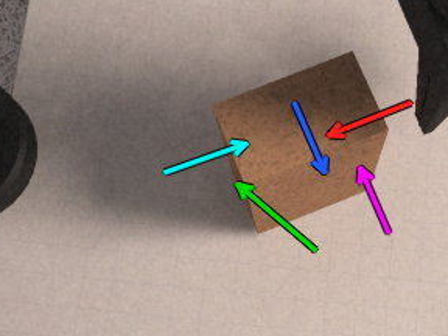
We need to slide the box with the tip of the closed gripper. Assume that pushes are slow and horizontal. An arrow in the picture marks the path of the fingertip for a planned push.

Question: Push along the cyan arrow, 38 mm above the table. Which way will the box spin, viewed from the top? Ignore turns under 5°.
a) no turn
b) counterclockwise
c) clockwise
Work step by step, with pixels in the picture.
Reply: The push goes from (165, 172) to (246, 143).
In the picture, it goes mostly right.
The center of mass is at (300, 152). Projected to the push's height, it's at (300, 159).
The push's line passes above the center of mass.
Pushing right, above the center of mass, turns it clockwise.
Answer: c
